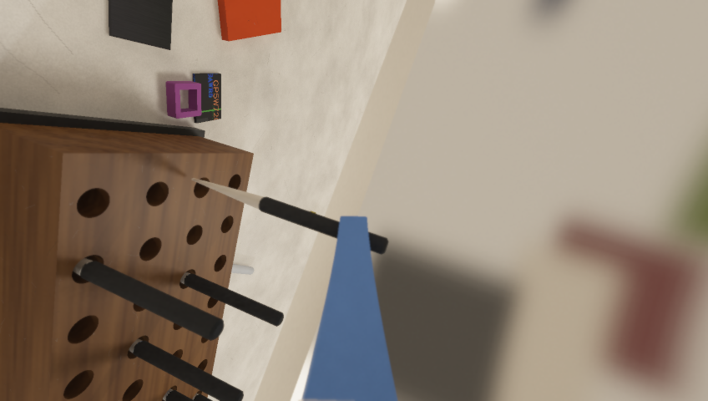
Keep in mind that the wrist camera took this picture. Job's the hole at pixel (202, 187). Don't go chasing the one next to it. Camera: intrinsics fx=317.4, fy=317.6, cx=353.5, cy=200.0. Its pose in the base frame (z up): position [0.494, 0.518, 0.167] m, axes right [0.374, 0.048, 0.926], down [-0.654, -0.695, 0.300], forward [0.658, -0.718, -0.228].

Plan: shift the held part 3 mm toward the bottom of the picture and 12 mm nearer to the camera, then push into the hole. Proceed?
Not yet. That move goes the wrong way. Move the held part 3 mm toward the bottom of the picture and 12 mm further from the camera. Then guide it straight in.
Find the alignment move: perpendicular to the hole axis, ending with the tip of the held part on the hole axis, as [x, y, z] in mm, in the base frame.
[5.0, -11.4, 0.0]
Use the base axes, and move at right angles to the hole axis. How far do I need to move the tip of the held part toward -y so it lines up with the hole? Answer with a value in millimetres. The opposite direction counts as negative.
+11
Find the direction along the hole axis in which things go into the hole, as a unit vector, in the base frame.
[0.00, 0.00, -1.00]
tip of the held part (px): (192, 178)
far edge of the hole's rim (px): (208, 190)
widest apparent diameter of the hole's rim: 22 px
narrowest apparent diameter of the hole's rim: 15 px
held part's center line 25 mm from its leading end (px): (235, 193)
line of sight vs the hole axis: 52°
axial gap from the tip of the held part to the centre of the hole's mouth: 2 mm
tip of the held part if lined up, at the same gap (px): (205, 189)
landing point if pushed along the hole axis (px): (188, 177)
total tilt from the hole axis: 0°
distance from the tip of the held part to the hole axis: 12 mm
